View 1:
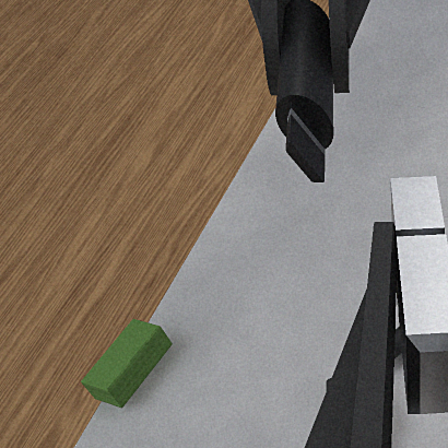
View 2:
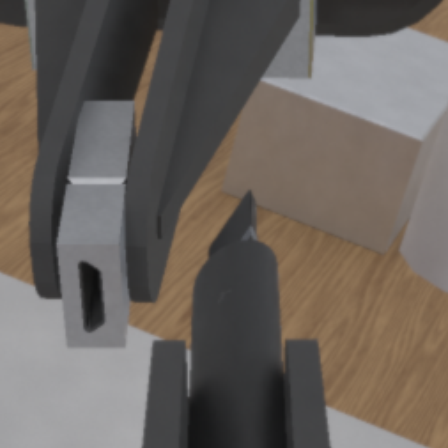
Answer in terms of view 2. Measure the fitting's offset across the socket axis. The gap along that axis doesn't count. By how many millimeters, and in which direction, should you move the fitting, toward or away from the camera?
10.4 mm away from the camera

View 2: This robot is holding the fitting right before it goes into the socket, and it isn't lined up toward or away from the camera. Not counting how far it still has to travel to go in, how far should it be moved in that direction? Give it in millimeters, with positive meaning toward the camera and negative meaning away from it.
-10.4 mm

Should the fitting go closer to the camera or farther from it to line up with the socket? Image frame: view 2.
Farther

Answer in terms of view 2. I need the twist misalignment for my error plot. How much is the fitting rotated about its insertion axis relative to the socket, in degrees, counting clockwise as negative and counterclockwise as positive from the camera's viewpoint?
-31°

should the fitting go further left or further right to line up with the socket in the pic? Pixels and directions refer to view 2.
further left
